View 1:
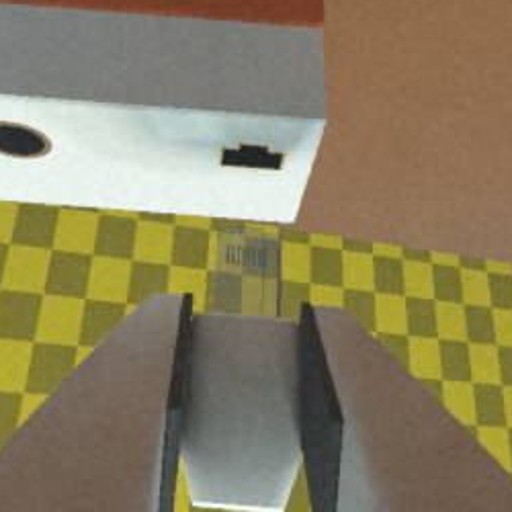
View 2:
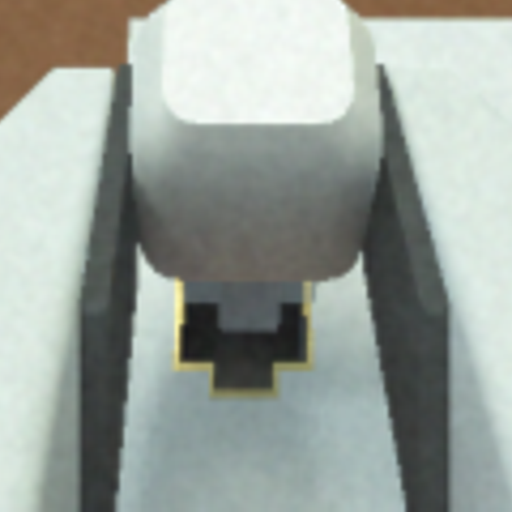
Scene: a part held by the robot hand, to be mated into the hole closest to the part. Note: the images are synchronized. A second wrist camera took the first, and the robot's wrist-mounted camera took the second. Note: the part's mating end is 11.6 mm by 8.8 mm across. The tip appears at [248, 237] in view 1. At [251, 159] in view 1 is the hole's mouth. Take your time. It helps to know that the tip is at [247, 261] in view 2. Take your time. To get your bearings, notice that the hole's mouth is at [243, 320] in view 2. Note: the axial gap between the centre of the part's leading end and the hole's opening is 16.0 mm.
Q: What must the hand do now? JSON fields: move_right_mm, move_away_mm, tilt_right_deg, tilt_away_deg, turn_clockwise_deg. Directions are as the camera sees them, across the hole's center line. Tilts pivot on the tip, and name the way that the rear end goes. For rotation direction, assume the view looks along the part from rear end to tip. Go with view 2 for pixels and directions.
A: {"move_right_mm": -0.1, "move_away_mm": 0.1, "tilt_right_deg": 0, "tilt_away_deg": 0, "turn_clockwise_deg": 0}
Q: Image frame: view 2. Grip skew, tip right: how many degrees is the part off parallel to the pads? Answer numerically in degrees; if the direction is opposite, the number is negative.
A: -0.2
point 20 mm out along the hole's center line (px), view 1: [248, 259]
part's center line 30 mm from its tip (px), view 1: [240, 429]
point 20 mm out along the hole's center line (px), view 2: [246, 243]
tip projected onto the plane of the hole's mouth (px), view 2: [244, 321]
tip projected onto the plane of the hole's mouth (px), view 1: [251, 158]
